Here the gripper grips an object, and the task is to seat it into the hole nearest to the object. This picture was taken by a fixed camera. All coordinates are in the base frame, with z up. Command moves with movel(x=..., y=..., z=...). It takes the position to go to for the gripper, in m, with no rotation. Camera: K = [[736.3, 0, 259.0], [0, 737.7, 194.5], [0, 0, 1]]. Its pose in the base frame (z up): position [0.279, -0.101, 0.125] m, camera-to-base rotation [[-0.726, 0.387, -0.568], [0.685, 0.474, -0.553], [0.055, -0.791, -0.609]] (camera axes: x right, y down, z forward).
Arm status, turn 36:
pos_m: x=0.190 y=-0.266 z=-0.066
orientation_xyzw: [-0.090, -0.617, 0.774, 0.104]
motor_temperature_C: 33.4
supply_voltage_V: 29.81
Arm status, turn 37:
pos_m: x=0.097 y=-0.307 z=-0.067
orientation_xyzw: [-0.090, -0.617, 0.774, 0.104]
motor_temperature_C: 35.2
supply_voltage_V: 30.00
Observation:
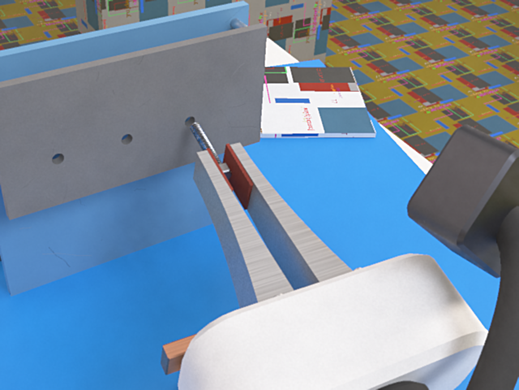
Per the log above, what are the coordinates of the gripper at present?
x=0.097 y=-0.307 z=-0.067
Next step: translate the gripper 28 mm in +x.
movel(x=0.125, y=-0.307, z=-0.067)
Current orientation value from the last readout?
[-0.090, -0.617, 0.774, 0.104]
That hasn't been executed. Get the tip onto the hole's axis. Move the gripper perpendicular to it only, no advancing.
movel(x=0.097, y=-0.307, z=-0.067)
